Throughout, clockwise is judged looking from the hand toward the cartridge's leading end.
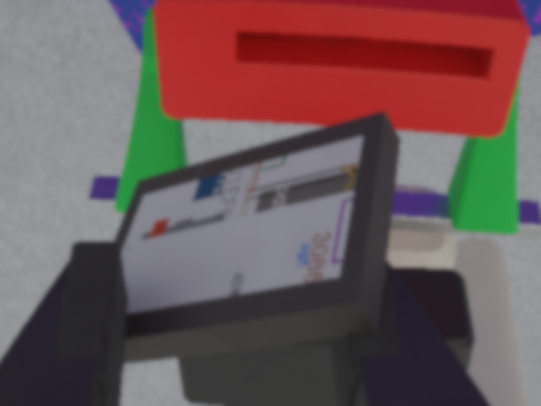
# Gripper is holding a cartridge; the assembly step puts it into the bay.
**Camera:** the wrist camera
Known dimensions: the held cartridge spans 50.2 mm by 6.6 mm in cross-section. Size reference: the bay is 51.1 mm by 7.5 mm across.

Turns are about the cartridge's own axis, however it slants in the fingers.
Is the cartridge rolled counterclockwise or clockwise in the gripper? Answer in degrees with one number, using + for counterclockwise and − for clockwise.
31
